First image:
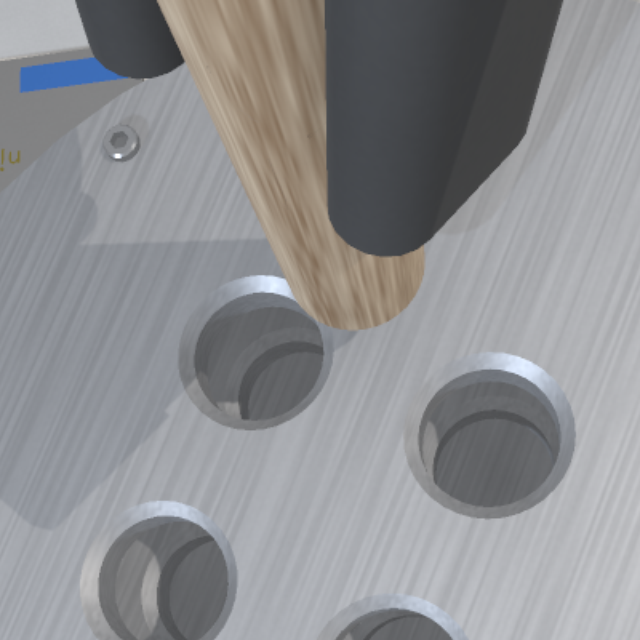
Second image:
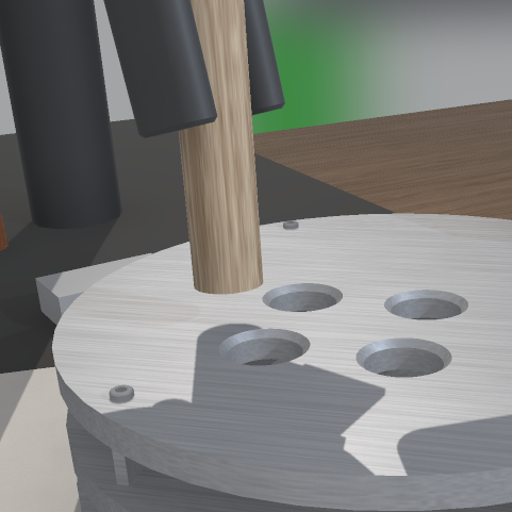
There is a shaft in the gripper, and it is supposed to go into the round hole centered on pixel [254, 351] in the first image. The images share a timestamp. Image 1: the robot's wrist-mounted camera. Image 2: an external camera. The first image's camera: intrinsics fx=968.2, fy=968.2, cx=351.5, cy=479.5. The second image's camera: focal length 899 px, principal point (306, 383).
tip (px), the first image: (355, 263)
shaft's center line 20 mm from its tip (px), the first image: (335, 189)
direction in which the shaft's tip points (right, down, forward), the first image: [0.11, 0.18, 0.98]
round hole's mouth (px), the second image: (264, 346)
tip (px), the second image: (228, 284)
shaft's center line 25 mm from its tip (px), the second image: (220, 185)
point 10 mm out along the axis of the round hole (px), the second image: (261, 308)
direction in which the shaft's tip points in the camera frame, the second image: [0.05, 0.92, 0.38]
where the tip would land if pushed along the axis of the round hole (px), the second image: (232, 324)
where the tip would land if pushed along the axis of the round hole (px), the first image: (368, 295)
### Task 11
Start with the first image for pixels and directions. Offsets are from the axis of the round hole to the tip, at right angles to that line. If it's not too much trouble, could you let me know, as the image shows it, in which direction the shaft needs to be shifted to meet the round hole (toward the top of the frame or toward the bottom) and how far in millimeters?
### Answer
Toward the bottom of the frame, 7.3 mm
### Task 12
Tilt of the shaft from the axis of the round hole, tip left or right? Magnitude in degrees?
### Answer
3.4° left
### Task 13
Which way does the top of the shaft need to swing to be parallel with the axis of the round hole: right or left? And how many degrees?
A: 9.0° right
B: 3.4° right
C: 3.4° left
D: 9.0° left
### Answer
C
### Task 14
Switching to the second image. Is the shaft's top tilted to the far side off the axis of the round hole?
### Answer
yes
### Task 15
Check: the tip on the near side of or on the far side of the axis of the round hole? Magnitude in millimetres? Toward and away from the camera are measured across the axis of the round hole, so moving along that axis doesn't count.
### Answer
15.9 mm to the far side
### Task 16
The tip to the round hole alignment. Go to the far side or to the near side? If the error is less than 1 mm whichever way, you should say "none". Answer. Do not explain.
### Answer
near side
